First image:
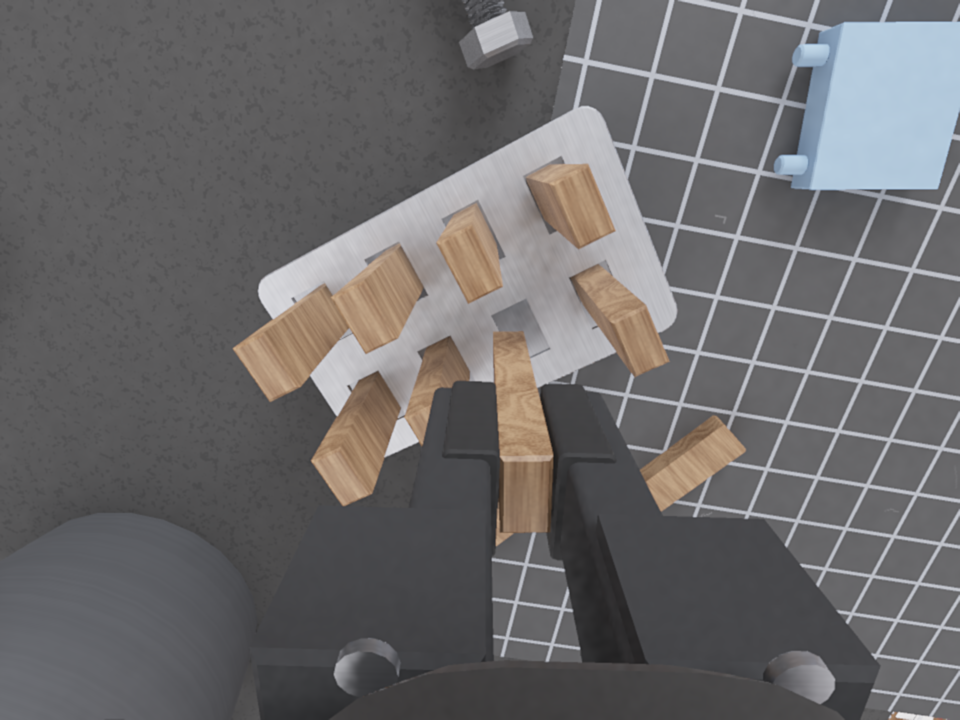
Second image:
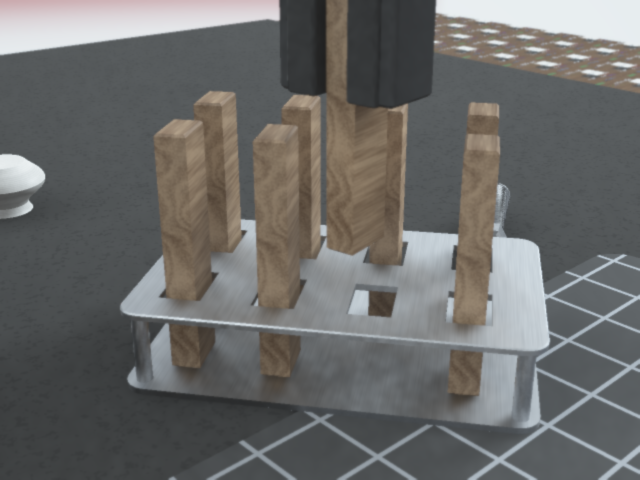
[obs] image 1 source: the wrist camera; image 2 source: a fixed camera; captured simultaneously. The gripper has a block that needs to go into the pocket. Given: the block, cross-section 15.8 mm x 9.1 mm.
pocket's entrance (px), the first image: [521, 332]
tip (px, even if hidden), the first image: [508, 355]
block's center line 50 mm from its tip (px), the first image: [517, 432]
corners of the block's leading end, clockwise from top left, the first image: [495, 333], [521, 332], [520, 377], [495, 377]
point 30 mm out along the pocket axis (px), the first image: [528, 363]
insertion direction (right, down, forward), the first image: [0.01, -0.34, 0.94]
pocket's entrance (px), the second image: [372, 299]
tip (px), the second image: [355, 244]
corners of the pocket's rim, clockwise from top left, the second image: [355, 283], [398, 286], [391, 317], [345, 313]
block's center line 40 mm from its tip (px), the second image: [357, 107]
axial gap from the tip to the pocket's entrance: 17.2 mm
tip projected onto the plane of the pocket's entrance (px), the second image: [354, 297]
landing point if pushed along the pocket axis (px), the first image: [505, 338]

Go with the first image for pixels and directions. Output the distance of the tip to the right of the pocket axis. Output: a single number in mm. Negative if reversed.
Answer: -5.3

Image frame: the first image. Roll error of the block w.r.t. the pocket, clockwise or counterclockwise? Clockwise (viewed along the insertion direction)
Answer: clockwise

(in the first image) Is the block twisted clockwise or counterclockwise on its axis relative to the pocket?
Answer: clockwise

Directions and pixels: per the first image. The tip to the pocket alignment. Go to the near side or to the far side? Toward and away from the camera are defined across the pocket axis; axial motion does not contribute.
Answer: near side

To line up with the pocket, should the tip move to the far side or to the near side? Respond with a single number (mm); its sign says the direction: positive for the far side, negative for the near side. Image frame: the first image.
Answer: -1.1

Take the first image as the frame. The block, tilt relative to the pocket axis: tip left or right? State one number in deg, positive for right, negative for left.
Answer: 0

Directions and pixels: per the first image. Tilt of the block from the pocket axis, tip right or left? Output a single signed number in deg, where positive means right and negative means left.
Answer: 0

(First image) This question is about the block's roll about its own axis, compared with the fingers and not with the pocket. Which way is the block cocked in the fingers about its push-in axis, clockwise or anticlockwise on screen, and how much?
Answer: anticlockwise, 3°

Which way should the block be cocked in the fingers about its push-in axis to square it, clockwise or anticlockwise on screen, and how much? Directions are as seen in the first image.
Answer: clockwise, 3°
